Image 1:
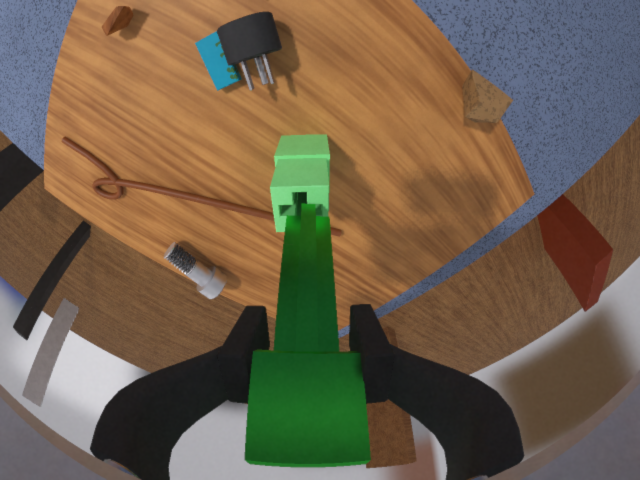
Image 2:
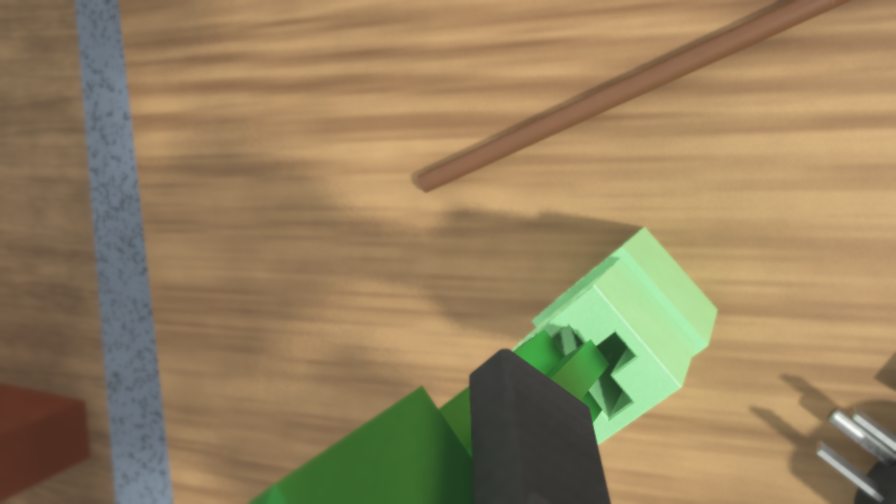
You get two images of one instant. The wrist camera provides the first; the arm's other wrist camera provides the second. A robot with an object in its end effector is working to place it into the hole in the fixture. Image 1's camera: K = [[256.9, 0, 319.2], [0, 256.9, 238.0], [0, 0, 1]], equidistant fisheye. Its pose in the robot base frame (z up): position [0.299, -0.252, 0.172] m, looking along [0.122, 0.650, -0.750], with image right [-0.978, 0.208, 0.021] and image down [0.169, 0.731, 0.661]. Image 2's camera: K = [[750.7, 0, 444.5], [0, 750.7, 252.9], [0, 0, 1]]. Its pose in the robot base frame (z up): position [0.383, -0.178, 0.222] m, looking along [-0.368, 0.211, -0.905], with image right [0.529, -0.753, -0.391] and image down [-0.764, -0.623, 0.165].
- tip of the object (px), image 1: (307, 221)
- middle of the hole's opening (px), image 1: (300, 210)
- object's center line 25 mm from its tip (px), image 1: (307, 259)
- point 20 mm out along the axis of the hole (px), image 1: (299, 237)
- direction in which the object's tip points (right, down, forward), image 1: [-0.02, -0.69, 0.72]
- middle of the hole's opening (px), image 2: (587, 372)
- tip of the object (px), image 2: (561, 376)
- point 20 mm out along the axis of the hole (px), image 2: (564, 404)
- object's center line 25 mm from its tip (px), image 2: (523, 415)
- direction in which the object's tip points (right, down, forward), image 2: [0.42, -0.14, 0.90]
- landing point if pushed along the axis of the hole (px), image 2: (566, 370)
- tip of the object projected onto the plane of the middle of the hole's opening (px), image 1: (308, 215)
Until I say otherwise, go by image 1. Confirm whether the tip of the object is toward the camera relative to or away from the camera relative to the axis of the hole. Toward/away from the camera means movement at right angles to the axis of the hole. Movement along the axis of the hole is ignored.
away
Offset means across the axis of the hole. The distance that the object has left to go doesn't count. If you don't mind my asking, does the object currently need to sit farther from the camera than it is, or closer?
closer
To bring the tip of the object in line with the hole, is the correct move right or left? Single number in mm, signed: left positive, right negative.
4
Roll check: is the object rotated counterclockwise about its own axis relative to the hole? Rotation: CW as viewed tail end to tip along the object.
no
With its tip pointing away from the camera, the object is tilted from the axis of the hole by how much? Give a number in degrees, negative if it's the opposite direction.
-2
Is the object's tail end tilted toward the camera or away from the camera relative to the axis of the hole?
away
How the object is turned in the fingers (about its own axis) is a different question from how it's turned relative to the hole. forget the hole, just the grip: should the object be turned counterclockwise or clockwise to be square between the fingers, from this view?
counterclockwise
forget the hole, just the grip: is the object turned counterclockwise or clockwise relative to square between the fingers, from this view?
clockwise
